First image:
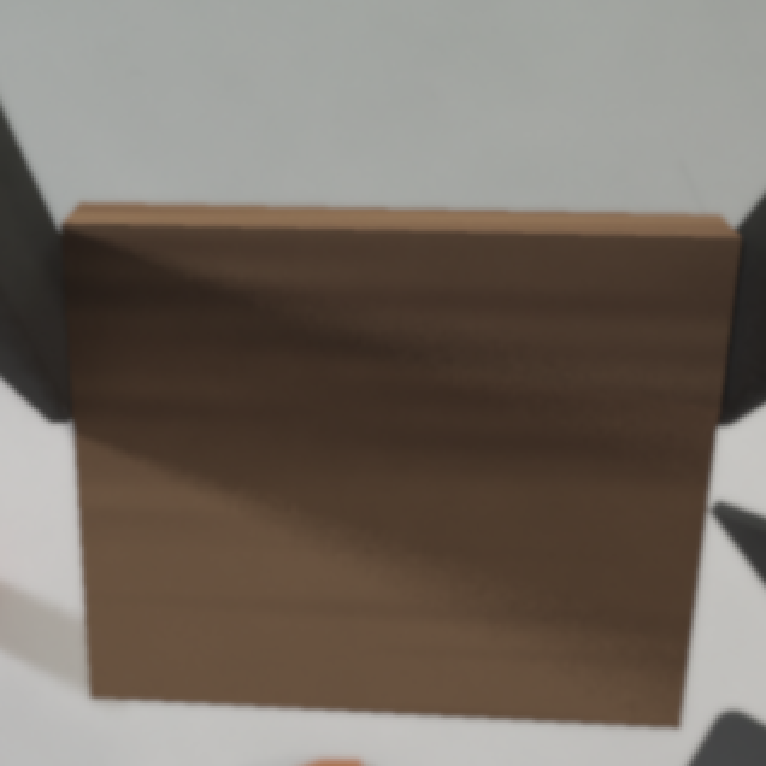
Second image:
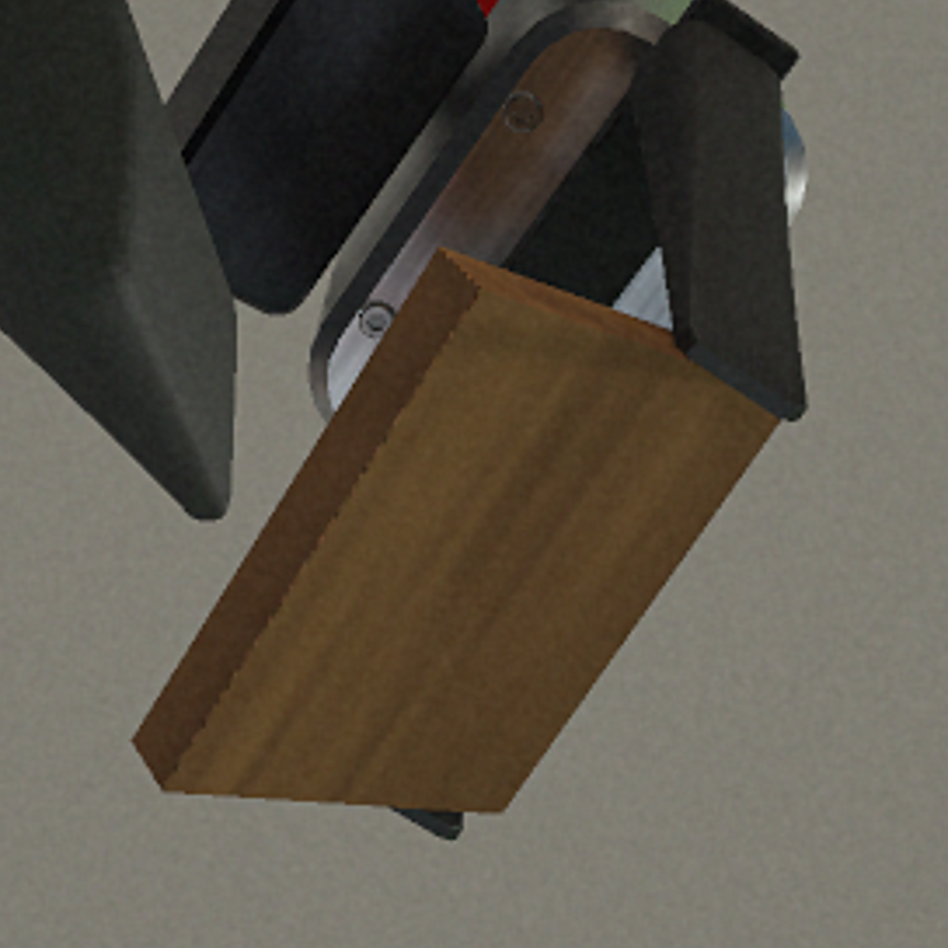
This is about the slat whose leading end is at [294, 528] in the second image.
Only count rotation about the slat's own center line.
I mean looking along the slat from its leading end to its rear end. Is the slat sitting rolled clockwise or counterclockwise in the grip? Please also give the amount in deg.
4° counterclockwise

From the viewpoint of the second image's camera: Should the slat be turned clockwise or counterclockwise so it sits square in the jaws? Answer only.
Clockwise

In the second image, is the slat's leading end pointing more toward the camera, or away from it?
Toward

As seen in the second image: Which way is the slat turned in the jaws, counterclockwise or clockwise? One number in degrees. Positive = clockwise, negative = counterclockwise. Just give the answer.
-4

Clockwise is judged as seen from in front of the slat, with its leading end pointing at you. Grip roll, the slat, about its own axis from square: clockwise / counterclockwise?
Counterclockwise
